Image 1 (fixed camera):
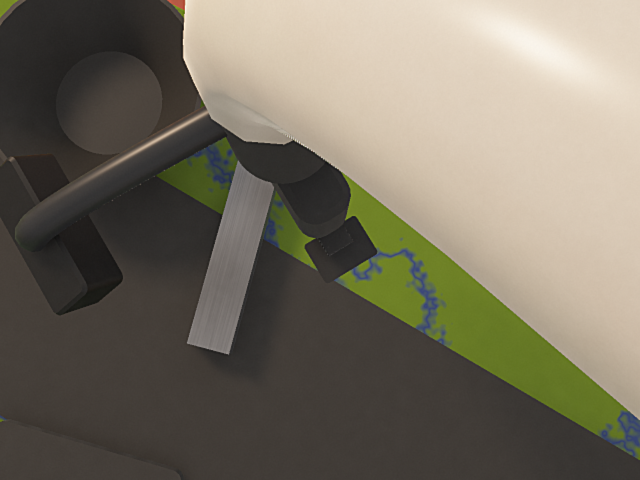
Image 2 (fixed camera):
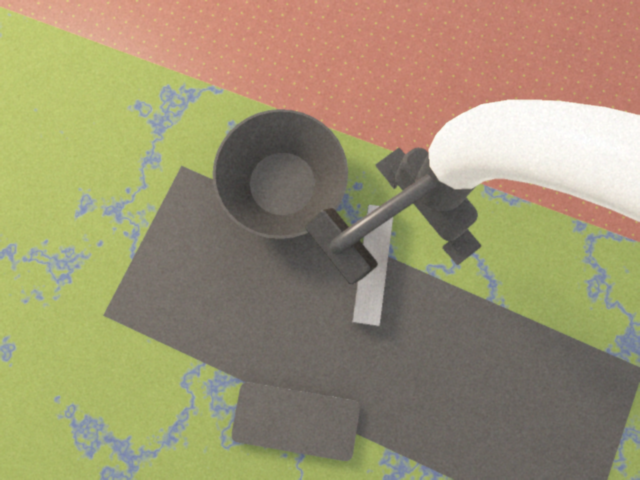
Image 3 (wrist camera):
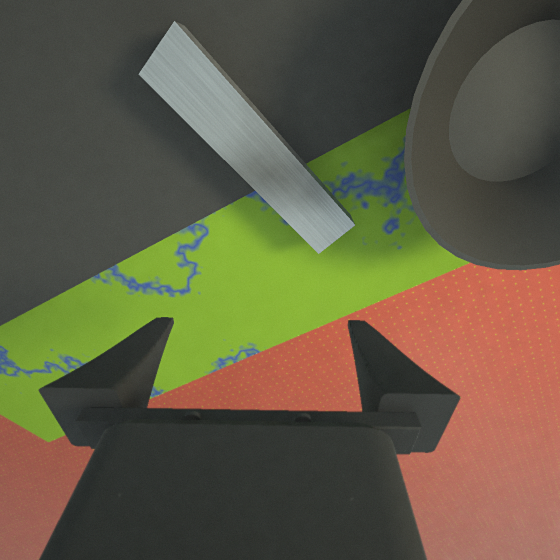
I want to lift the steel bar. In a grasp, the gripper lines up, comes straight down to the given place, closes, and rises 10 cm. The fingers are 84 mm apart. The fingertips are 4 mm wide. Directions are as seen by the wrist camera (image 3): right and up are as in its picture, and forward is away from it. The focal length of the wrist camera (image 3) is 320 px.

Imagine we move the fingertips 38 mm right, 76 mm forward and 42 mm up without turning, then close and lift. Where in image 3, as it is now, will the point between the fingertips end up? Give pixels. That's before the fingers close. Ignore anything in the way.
[319, 249]

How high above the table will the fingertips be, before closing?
14 mm

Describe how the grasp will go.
It slips out as the fingers close.
